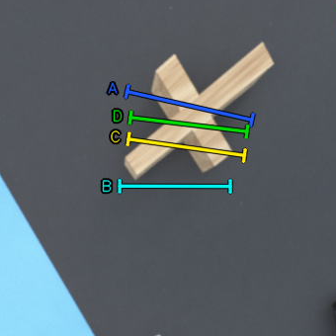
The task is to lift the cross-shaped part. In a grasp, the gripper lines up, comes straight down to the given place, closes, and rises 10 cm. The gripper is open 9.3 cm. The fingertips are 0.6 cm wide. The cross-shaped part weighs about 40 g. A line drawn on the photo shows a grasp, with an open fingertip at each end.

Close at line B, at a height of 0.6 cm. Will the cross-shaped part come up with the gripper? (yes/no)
no
